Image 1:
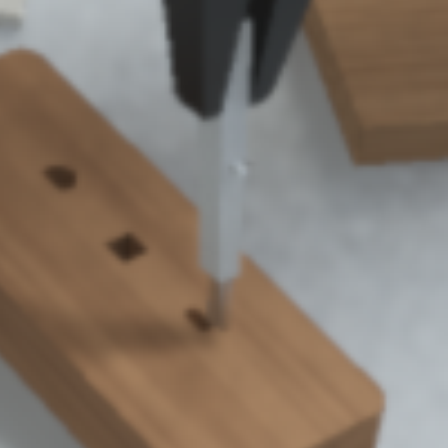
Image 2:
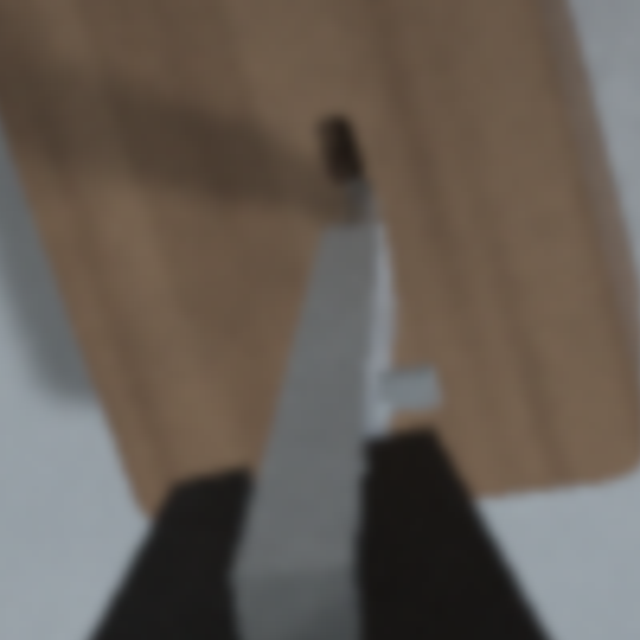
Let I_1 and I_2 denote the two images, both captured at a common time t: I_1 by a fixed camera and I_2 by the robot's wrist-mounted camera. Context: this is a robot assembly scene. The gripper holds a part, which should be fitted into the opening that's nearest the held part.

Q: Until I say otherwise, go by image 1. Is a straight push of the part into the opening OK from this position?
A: No. Swing the part's rear end 6 degrees to the right and 15 degrees toward the viewer, pivoting on its leading end. Twist it 5 degrees anticlockwise, as seen from its rear end. Shift the part 3 mm to the left and 2 mm away from the viewer. Then guide it straight in.

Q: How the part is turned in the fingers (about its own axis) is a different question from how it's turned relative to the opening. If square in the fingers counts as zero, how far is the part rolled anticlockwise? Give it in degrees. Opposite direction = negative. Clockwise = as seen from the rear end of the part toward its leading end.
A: -6
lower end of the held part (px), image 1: (219, 324)
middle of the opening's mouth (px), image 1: (198, 319)
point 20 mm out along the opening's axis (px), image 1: (211, 229)
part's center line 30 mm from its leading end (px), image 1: (221, 154)
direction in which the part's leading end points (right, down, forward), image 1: [0.01, 0.88, 0.47]
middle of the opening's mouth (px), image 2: (340, 150)
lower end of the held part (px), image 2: (366, 212)
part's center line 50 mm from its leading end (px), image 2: (309, 612)
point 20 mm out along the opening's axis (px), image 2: (310, 349)
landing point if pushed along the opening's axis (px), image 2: (368, 195)
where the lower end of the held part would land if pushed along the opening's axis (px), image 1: (217, 332)
